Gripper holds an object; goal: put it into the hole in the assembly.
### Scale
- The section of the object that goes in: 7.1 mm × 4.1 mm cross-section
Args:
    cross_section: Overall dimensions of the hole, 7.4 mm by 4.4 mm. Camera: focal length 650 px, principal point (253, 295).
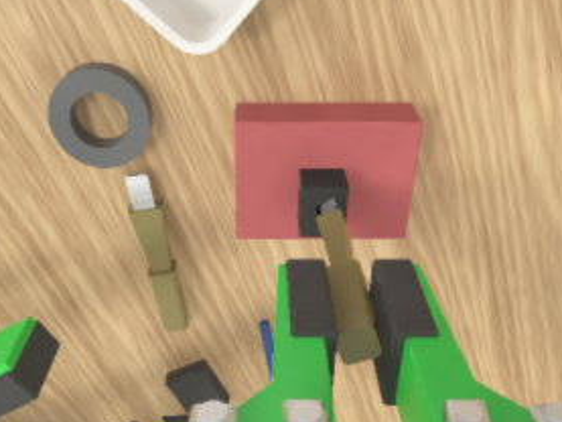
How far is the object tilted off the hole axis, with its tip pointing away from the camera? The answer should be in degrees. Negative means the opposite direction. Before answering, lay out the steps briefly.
If it were straight, the object would be seen about 28° from end-on
It's seen about 28° from end-on
Its back end leans 28 - 28 = 0°
Answer: 0
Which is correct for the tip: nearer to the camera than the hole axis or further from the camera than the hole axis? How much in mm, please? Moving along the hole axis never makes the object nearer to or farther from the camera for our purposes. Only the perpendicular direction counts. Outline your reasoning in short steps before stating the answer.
Tip at (329, 209), hole at (323, 213)
Gap along the axis ≈ 0.1 mm
Pushed straight in, it lands at (329, 209)
Its miss has a component of 2.2 px nearer to the camera
Scale that way ≈ 3.17 px/mm
Offset = 2.2 / 3.17 = 0.7 mm
Answer: nearer, 0.7 mm
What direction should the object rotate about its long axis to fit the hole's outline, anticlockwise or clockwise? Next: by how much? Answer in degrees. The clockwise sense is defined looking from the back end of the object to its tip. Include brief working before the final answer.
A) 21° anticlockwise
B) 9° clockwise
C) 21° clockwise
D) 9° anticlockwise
Across its tip, its midline runs from (322, 212) to (337, 207)
Matched to the hole, that would run from (322, 209) to (337, 209)
So it's rolled about 21° anticlockwise
Answer: C
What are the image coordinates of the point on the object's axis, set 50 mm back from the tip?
(352, 317)
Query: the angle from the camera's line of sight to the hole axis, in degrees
28°
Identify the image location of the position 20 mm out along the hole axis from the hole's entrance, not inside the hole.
(330, 250)
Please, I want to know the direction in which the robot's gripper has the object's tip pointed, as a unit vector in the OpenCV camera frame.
[0.00, -0.57, 0.82]
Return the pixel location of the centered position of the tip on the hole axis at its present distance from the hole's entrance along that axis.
(324, 213)
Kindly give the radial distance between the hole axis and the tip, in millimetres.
1.9 mm
